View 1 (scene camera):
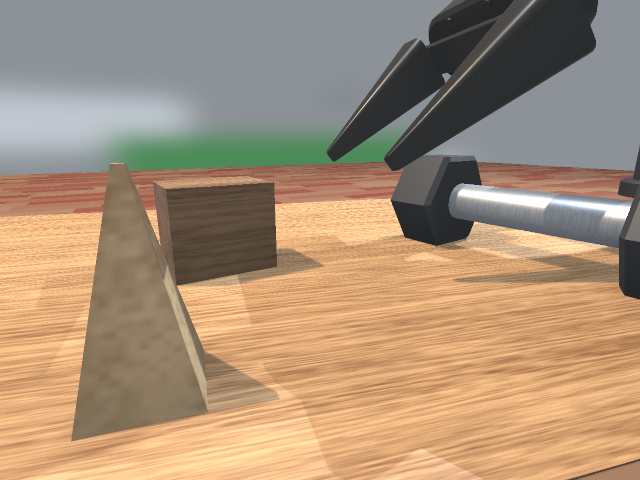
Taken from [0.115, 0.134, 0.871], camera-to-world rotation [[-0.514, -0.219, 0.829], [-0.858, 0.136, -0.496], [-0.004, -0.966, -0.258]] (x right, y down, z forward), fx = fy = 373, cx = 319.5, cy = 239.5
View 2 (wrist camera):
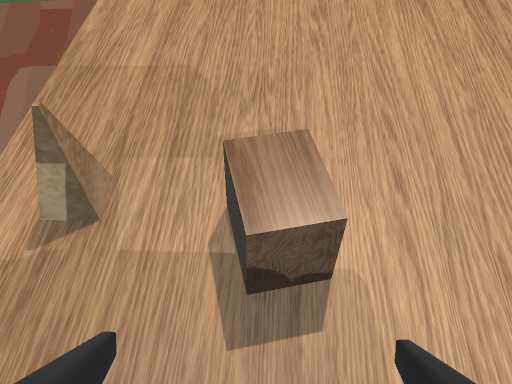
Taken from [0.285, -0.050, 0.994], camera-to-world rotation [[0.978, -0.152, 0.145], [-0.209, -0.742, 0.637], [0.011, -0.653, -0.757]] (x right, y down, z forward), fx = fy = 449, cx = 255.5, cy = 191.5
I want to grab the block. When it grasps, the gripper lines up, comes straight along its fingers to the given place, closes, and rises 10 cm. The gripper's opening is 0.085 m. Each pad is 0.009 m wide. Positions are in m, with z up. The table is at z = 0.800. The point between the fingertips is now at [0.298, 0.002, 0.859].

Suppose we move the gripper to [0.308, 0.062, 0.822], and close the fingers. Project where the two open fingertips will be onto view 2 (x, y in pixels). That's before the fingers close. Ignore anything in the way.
[156, 244] and [342, 249]

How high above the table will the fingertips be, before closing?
0.022 m

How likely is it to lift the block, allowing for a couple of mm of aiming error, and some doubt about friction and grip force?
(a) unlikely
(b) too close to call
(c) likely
c

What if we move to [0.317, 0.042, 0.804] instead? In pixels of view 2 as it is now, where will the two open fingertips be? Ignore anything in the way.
[185, 300] and [369, 305]

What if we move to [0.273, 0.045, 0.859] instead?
[43, 241] and [280, 247]

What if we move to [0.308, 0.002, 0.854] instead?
[151, 343] and [420, 351]

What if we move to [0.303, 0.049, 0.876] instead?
[117, 190] and [364, 196]

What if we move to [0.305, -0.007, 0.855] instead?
[143, 370] and [424, 378]

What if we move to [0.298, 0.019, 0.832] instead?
[132, 329] and [358, 335]
